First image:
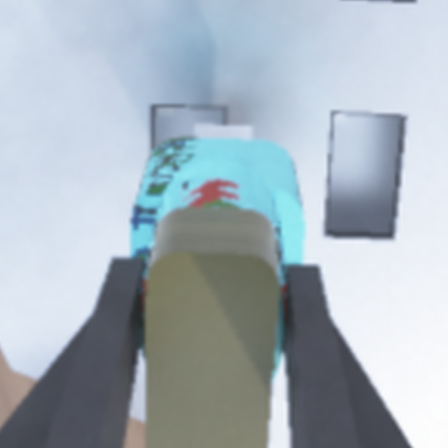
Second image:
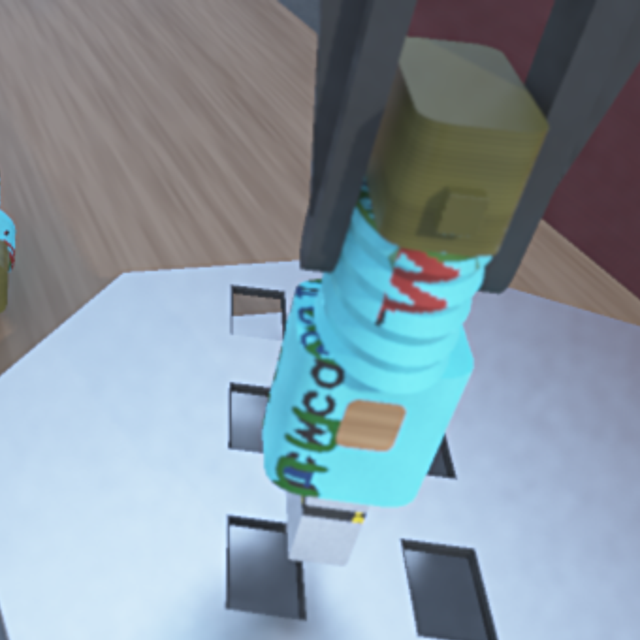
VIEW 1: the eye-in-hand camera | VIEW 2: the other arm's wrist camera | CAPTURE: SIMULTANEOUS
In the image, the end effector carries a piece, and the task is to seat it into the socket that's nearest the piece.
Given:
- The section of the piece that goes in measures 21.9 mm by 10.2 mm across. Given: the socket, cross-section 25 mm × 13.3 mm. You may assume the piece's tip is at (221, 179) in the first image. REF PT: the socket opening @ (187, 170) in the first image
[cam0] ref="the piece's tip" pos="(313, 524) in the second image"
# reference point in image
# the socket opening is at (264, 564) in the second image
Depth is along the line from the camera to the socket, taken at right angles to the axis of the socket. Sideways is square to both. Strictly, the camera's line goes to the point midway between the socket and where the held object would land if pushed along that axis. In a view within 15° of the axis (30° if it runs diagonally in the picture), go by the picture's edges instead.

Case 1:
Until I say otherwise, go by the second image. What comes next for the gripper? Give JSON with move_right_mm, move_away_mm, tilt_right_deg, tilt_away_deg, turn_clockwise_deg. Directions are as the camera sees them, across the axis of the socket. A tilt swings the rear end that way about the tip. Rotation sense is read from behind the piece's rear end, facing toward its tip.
{"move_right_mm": -6.2, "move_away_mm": -3.2, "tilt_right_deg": 0, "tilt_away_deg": 0, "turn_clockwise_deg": 0}
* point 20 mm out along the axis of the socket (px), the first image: (182, 204)
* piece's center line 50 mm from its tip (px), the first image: (215, 290)
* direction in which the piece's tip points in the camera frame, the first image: [0.03, -0.42, 0.91]
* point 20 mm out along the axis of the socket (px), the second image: (289, 484)
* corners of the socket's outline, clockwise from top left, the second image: (230, 517), (296, 526), (302, 617), (229, 606)
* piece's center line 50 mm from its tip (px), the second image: (397, 274)
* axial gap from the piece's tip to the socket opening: 10 mm
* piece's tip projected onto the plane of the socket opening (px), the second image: (299, 563)
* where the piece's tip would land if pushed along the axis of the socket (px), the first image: (222, 163)
